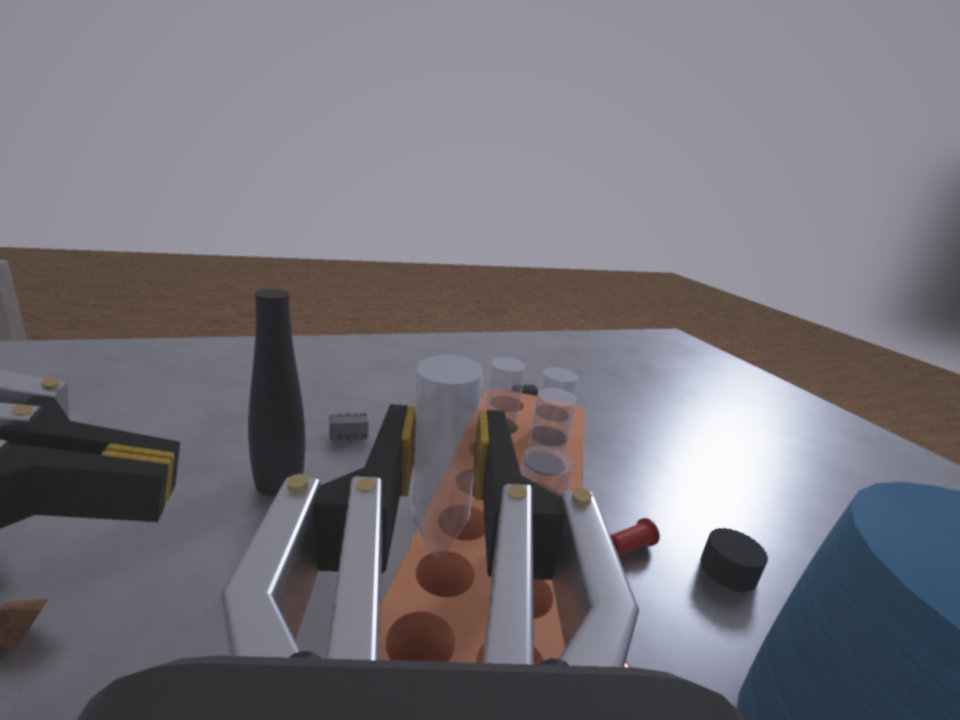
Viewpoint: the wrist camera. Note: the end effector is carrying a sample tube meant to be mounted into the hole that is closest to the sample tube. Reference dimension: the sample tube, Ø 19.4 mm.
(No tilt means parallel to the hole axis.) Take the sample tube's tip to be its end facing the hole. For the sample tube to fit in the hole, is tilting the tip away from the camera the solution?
No
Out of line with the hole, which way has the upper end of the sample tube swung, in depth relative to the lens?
Toward the lens
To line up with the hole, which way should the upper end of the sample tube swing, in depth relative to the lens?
Away from the lens
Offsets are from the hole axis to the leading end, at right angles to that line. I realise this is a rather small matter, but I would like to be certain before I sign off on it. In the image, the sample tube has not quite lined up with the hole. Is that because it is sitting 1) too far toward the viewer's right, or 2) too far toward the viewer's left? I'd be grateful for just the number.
2
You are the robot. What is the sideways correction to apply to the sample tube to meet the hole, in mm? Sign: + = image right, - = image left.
+3.4 mm
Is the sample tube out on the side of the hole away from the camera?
No
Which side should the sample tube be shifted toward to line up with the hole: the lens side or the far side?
the far side
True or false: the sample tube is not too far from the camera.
True
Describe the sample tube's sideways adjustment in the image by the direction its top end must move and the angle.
Right, 2°
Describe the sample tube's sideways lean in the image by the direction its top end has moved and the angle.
Left, 2°
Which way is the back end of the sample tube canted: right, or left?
It's canted left.
